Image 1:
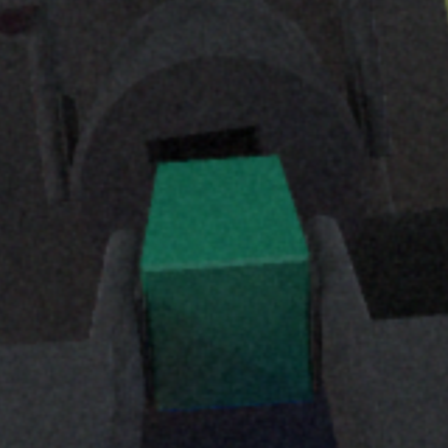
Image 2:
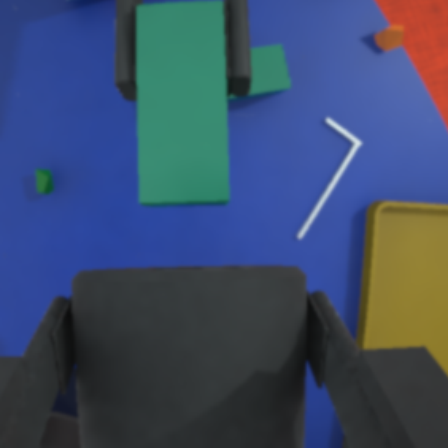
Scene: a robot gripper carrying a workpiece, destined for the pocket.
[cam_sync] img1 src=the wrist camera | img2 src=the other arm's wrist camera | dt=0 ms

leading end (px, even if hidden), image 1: x=221, y=215
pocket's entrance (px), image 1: x=209, y=185
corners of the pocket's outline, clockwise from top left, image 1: x=145, y=140, x=258, y=125, x=271, y=229, x=163, y=244
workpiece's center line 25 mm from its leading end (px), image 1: x=224, y=257
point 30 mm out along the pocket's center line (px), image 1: x=211, y=238
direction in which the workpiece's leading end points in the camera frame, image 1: [-0.03, -0.32, 0.95]
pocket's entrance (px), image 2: x=196, y=267
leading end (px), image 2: x=187, y=205
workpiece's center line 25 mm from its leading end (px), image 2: x=185, y=122
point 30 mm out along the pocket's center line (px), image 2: x=194, y=167
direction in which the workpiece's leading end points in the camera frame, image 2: [0.02, 0.99, 0.14]
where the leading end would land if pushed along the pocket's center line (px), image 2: x=188, y=268
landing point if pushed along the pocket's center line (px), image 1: x=219, y=184

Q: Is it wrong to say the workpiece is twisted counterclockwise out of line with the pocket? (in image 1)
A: Yes

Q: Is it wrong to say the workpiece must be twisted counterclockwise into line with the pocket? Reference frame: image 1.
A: No

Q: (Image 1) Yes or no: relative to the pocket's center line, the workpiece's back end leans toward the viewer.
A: yes

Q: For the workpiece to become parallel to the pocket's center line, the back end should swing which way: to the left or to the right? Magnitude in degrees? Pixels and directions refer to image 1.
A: 0 degrees

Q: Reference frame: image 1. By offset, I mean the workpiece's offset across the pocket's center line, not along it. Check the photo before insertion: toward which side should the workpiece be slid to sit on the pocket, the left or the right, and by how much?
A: The left, 2.3 mm

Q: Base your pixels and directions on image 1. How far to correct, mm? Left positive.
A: 2.3 mm
